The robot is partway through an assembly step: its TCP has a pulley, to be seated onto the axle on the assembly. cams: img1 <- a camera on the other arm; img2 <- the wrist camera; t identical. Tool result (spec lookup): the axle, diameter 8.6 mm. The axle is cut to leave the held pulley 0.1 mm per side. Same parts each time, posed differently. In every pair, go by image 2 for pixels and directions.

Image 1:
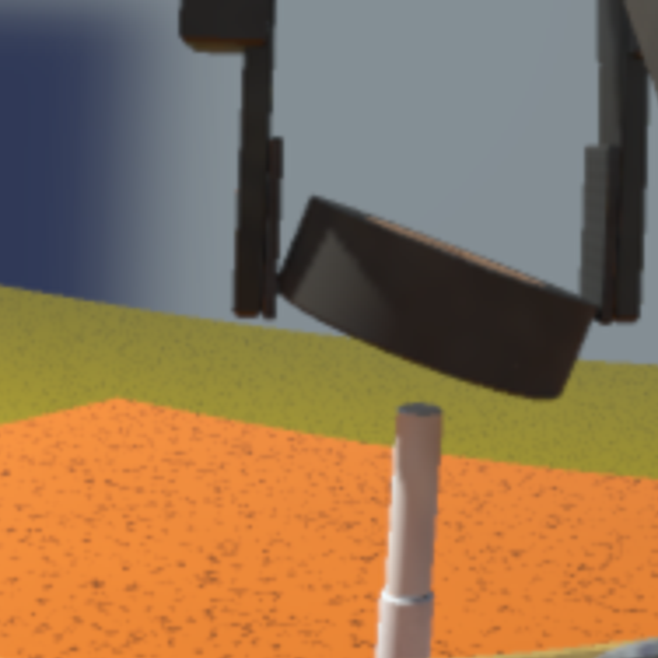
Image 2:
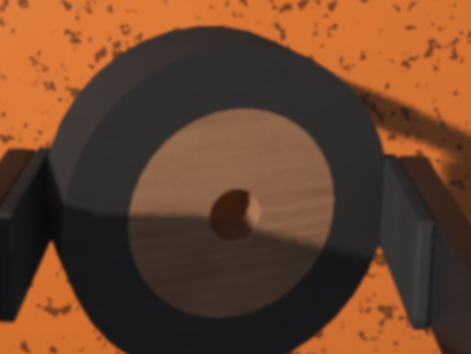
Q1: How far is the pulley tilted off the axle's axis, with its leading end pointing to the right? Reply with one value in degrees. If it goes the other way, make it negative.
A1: -19.7
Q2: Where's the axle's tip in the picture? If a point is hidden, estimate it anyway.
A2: [208, 158]
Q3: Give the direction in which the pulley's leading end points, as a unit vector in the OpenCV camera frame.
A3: [-0.33, -0.18, 0.93]

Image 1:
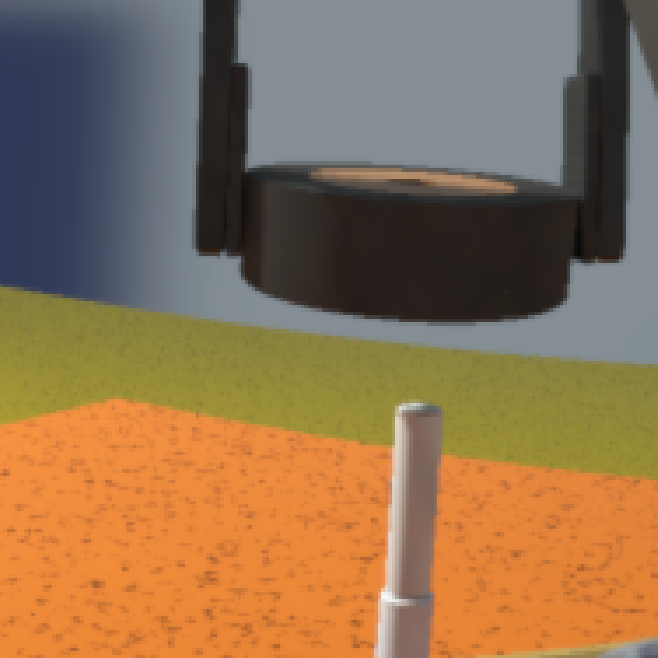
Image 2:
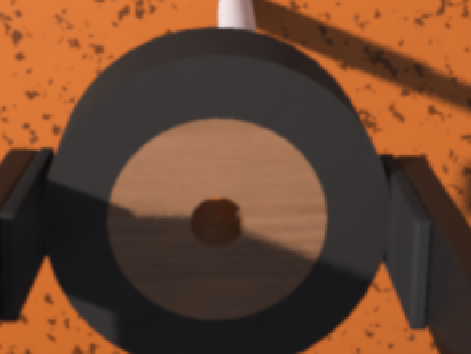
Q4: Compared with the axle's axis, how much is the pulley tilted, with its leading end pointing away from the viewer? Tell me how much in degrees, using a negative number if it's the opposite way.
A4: -4.4
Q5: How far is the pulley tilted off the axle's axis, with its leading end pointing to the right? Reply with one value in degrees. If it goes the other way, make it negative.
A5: -2.0
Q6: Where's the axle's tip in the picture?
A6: [242, 85]
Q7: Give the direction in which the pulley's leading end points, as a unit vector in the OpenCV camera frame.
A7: [-0.04, -0.26, 0.97]

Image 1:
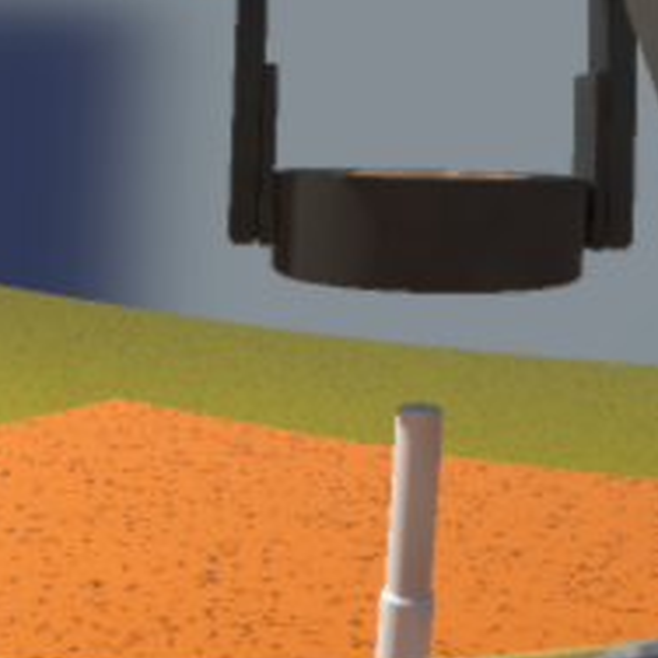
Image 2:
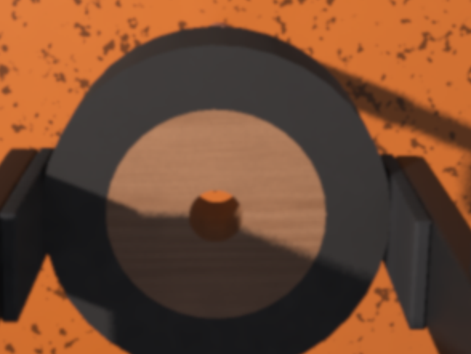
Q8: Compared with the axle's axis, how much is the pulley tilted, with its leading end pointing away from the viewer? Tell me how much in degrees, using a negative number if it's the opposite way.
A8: 0.0
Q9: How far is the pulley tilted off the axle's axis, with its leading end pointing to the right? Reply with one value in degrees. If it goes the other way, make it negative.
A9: 0.0
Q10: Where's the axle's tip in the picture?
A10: [217, 138]
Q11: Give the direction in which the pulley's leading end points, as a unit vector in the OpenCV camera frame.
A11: [0.00, -0.18, 0.98]

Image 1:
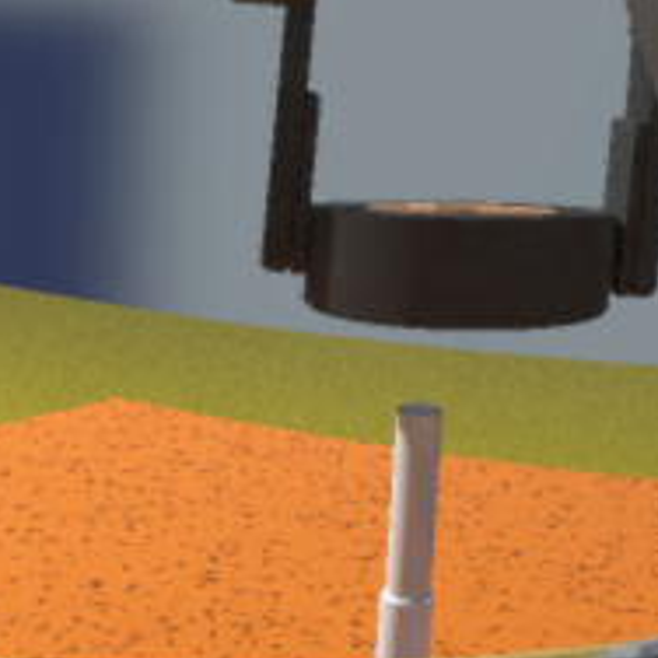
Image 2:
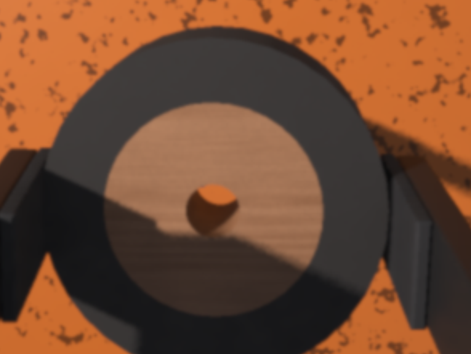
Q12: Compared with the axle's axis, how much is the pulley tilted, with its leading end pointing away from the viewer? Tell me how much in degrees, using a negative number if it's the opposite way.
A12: 0.0
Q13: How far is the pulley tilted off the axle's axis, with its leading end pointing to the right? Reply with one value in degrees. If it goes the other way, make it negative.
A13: 0.0
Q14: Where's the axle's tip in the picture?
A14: [195, 168]
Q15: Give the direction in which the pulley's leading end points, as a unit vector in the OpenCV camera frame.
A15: [0.06, -0.12, 0.99]

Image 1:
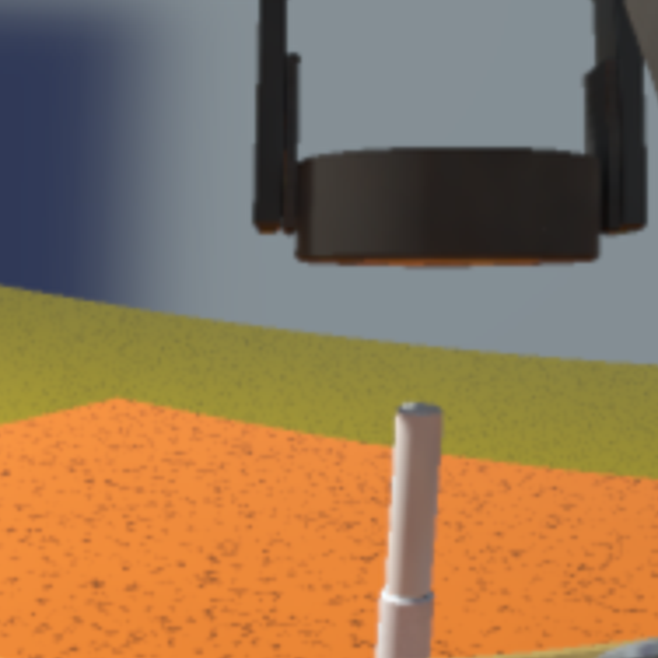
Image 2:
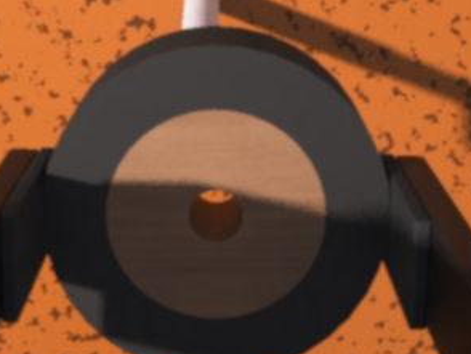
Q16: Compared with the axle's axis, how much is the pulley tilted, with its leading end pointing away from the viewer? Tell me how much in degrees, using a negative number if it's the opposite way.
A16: 7.8
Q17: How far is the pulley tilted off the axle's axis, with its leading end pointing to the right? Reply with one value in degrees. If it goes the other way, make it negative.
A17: 0.7
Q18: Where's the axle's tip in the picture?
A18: [195, 133]
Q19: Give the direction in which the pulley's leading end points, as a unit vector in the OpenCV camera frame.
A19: [0.00, -0.18, 0.98]

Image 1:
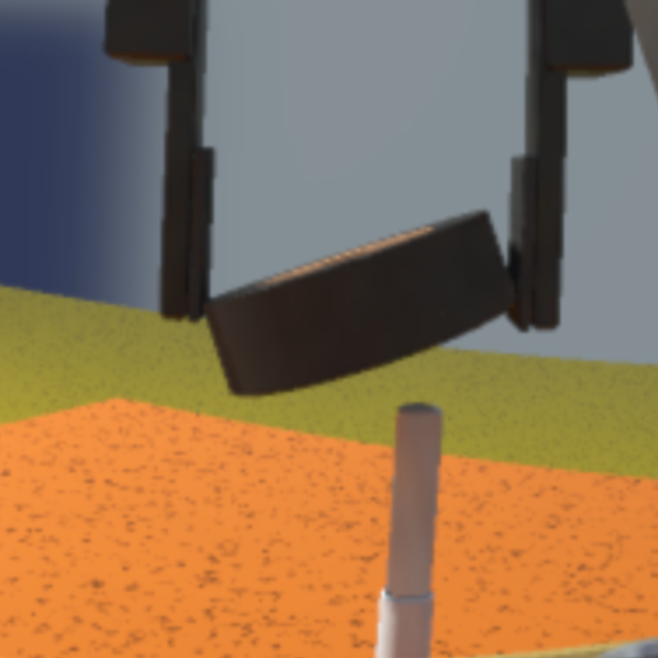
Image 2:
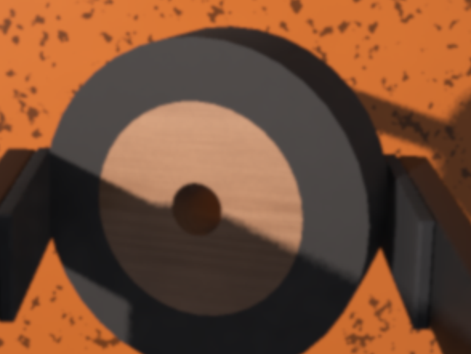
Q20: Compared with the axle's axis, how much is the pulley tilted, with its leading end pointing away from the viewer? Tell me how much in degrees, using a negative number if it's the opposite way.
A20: 6.2
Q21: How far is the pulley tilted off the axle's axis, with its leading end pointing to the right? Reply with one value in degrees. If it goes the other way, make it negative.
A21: 19.6
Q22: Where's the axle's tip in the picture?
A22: [277, 199]
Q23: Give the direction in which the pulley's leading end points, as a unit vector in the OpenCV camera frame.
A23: [0.34, -0.10, 0.93]
